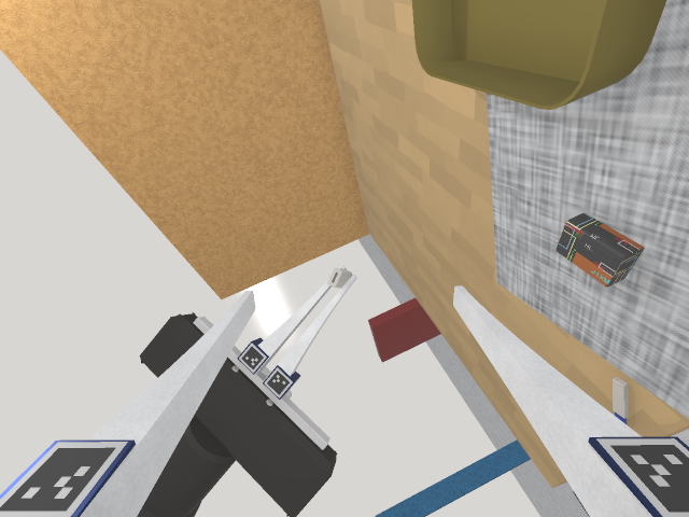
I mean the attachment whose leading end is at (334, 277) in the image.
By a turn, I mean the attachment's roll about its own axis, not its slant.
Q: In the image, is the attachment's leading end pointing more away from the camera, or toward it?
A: Toward
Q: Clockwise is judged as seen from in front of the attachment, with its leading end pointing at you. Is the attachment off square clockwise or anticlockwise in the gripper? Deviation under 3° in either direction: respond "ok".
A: Anticlockwise
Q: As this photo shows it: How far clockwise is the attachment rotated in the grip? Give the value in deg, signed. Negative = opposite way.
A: -14.7
